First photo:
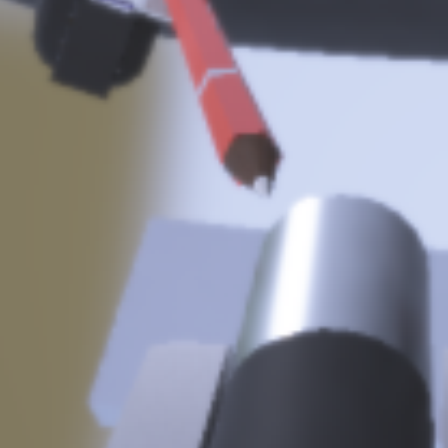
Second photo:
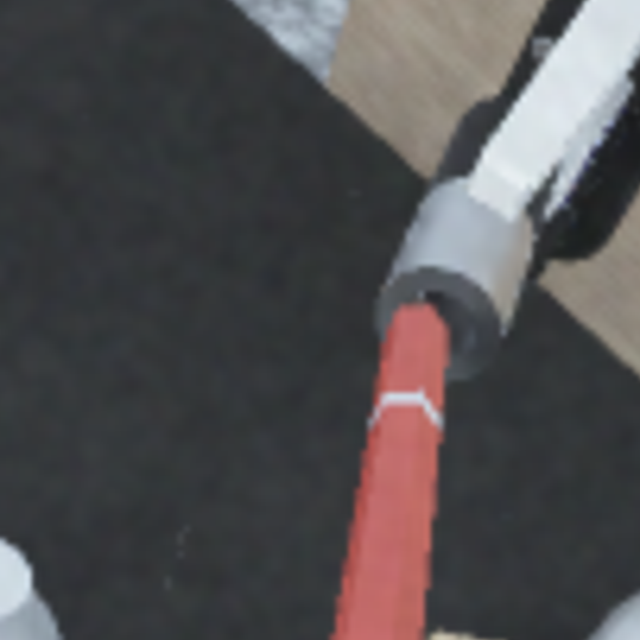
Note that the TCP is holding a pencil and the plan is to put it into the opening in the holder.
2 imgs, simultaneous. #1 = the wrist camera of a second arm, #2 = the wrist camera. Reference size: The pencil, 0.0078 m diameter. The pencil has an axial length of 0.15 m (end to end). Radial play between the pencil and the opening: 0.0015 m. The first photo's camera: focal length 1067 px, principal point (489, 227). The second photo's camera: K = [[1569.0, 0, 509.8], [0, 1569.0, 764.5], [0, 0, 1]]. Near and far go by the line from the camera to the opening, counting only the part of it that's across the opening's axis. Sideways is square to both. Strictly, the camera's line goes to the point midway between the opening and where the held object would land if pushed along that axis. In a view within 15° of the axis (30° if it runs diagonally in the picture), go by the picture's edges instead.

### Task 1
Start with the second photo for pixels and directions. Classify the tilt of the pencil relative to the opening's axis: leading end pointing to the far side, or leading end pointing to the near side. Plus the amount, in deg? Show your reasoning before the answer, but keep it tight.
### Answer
If it were straight, the pencil would be seen about 34° from end-on
It's seen about 19° from end-on
Its rear end leans 34 - 19 = 15° to the near side, so its leading end points to the far side
Answer: far side, 15 degrees
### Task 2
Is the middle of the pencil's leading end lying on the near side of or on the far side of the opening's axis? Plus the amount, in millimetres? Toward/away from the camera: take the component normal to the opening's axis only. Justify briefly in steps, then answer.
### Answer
The second photo: leading end at (421, 298), opening at (439, 326)
The first photo: leading end at (267, 196), opening at (344, 270)
Let g be the gap along the axis, d the offset away from the second photo's camera, and s the offset to the right in the second photo
s ≈ -3.6 mm
In the second photo it looks -2.4 mm out along the axis: 0.57 g + 0.82 d + 0.01 s = -2.4
In the first photo it looks -9.6 mm across the axis (right is positive): 1.0 d + 0.05 s = -9.6
Solving: g = 9.4 mm, d = -9.4 mm
Answer: near side, 9.4 mm
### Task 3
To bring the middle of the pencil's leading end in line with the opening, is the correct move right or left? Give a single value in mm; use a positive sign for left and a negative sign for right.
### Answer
-3.6
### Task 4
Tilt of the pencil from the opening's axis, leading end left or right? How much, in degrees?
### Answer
left, 5 degrees
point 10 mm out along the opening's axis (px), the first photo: (349, 227)
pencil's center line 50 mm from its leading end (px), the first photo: (218, 78)
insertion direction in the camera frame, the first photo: [0.06, 0.47, -0.88]
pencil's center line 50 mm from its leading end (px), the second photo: (400, 458)
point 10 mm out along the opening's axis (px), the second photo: (423, 365)
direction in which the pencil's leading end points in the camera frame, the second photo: [0.00, -0.58, 0.81]
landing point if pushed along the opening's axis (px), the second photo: (437, 261)
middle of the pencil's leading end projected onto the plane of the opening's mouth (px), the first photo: (256, 236)
